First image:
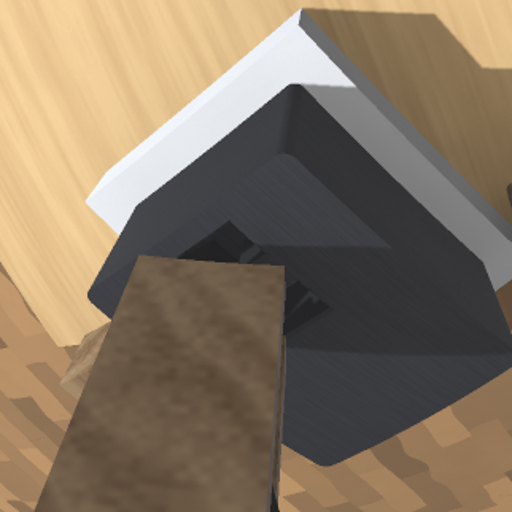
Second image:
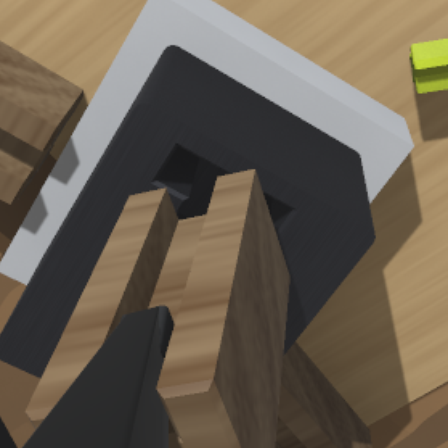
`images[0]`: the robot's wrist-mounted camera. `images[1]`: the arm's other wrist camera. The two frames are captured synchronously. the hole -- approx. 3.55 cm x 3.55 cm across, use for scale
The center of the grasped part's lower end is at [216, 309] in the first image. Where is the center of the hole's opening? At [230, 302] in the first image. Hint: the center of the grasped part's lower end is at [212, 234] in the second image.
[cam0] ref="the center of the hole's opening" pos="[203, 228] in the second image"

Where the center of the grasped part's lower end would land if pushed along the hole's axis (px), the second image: [215, 218]

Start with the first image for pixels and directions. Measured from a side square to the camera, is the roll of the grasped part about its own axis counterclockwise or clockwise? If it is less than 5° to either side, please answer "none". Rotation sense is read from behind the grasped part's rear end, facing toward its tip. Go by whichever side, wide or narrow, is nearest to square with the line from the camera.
Counterclockwise
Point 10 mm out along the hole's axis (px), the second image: [199, 248]

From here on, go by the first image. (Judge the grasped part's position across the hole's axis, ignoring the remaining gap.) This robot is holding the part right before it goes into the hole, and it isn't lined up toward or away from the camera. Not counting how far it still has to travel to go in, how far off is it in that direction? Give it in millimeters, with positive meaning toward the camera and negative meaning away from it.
+3.6 mm

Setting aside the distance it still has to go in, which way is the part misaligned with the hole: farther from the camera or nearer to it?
Nearer

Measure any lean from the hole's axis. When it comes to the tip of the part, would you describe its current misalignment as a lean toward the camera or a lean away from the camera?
Toward

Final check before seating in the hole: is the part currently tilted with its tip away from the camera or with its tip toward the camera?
It is tilted with its tip 3° toward the camera.
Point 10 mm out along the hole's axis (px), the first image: [225, 327]
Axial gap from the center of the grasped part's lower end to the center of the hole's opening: 8.1 mm
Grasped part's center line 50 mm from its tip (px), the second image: [175, 372]

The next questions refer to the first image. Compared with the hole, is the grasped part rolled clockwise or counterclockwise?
Clockwise

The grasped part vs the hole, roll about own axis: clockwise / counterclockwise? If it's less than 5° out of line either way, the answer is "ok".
Clockwise
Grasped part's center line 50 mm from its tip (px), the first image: [181, 476]
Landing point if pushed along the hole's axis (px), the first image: [220, 289]
